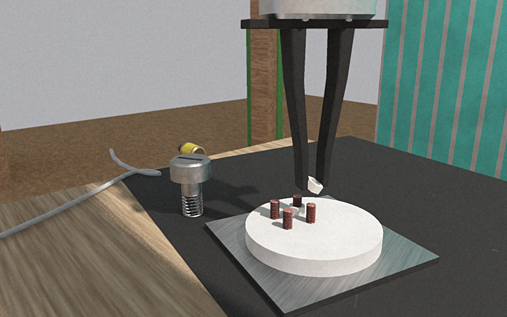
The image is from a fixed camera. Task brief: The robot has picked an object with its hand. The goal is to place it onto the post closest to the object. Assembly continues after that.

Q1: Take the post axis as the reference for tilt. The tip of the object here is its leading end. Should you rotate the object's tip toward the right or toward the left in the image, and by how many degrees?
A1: Toward the right, 32°
